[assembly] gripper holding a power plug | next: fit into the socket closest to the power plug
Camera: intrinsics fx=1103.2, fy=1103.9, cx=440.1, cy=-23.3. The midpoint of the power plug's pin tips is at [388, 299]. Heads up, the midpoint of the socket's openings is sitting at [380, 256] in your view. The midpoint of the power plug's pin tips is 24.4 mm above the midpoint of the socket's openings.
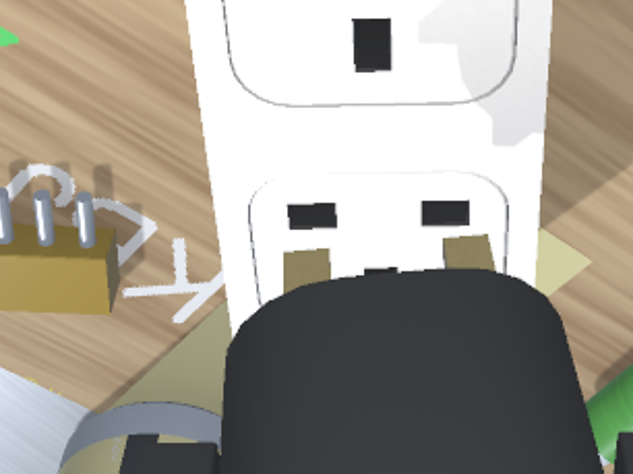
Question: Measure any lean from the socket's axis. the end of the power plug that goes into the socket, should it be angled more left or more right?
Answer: right

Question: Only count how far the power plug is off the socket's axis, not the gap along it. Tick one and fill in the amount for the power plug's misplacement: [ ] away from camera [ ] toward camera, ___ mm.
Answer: Toward camera, 16 mm

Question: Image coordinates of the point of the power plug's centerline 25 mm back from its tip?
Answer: [404, 451]

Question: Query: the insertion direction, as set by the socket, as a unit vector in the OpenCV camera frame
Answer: [-0.03, -0.52, 0.85]

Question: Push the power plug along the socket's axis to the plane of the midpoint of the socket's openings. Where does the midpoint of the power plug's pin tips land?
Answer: [389, 183]

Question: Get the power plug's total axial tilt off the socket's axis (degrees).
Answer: 5 deg
